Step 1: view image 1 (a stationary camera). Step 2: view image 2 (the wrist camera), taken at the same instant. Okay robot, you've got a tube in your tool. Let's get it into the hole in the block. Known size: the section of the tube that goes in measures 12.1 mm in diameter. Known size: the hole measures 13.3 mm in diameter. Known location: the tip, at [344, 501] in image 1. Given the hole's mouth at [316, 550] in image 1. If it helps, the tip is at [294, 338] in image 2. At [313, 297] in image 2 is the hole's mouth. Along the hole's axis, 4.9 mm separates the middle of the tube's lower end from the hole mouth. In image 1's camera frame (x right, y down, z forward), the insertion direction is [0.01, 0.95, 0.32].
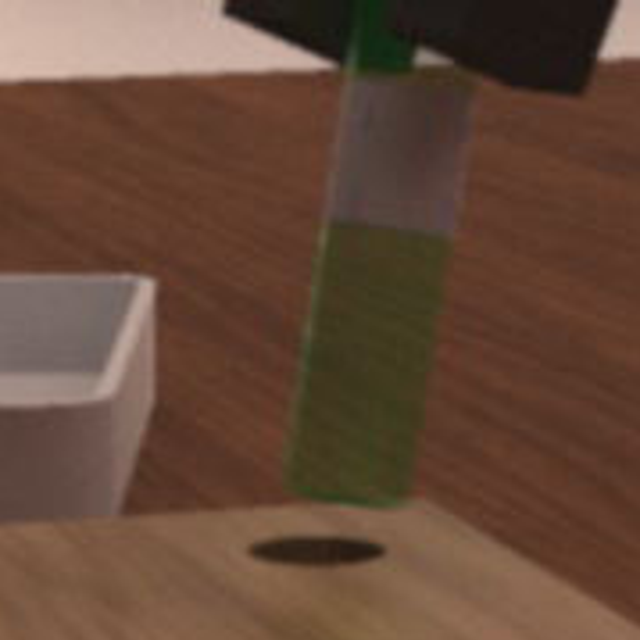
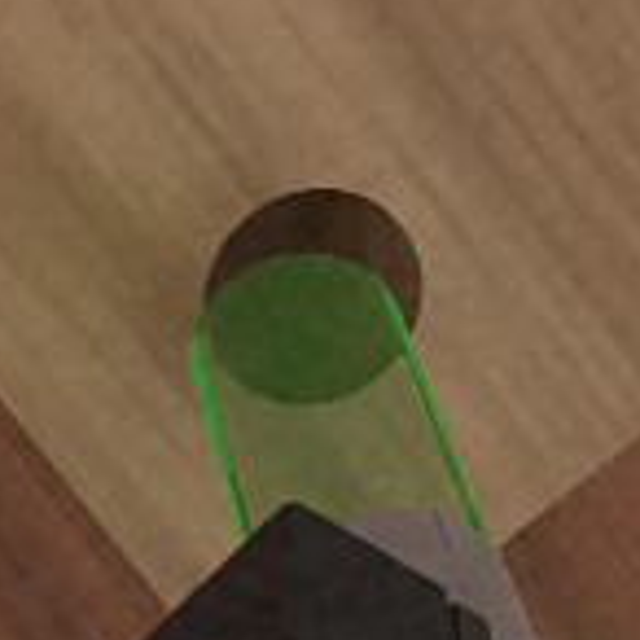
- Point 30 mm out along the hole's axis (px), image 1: [319, 233]
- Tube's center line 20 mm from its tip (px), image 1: [378, 288]
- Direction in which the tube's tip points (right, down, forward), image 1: [-0.14, 0.97, 0.19]
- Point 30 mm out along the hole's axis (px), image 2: [490, 505]
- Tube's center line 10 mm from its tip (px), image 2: [328, 436]
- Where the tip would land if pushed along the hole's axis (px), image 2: [270, 308]
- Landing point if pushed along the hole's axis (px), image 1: [343, 551]

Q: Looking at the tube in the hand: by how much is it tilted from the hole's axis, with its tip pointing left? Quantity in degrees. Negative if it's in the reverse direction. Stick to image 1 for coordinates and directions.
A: 8

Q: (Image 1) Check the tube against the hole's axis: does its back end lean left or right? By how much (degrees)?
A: Right, 8 deg

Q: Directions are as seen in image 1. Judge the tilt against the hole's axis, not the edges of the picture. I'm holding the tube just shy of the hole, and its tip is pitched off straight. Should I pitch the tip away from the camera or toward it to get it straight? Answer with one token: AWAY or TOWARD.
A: AWAY
